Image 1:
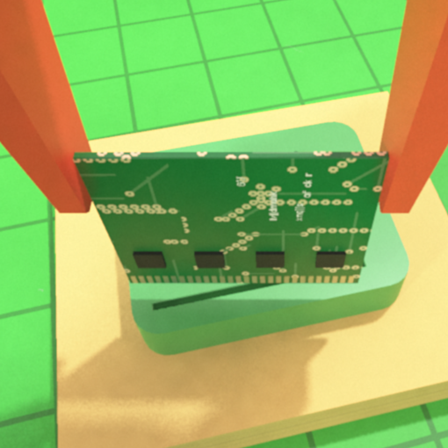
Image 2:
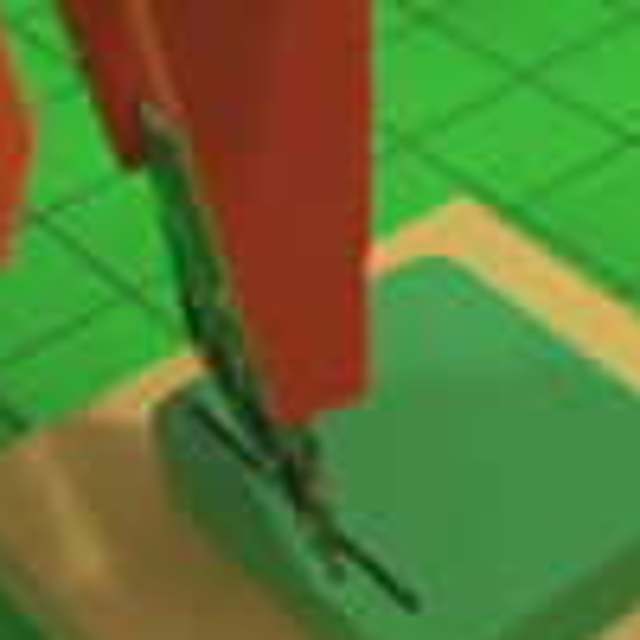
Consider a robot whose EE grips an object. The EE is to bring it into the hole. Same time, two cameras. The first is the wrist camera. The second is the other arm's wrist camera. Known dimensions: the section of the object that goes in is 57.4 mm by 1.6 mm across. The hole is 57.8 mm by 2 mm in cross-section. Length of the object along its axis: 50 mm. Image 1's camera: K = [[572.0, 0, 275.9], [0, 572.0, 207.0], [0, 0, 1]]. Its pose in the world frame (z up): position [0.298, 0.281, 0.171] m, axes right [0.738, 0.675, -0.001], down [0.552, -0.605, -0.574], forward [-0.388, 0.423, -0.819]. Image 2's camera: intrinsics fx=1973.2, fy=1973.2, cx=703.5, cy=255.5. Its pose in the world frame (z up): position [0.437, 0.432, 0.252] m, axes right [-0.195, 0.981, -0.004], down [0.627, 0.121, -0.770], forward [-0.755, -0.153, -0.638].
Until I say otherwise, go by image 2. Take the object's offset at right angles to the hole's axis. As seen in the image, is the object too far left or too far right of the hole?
Too far left

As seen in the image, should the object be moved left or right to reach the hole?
Right

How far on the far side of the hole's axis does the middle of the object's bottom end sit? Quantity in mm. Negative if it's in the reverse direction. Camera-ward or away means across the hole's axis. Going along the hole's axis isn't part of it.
+3.2

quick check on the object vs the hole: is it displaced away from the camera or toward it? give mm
away from the camera, 3.2 mm

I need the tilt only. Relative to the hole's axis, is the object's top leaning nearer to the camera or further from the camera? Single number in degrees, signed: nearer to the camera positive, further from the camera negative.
0.0

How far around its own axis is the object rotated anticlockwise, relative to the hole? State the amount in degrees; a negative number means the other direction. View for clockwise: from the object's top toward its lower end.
-13.0

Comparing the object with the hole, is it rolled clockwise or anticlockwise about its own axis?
clockwise
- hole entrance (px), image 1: [261, 284]
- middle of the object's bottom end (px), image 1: [244, 280]
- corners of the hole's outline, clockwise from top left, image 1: [153, 302], [361, 260], [364, 266], [154, 309]
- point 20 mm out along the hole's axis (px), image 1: [259, 245]
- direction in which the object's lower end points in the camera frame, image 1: [0.00, 0.57, 0.82]
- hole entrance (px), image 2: [298, 502]
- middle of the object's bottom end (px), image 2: [262, 458]
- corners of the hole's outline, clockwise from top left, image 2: [188, 411], [199, 405], [419, 602], [408, 610]
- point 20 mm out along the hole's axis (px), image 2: [279, 406]
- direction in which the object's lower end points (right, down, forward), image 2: [0.01, 0.77, 0.64]
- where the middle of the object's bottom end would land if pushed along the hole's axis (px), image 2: [270, 493]
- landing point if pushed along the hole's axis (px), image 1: [245, 294]
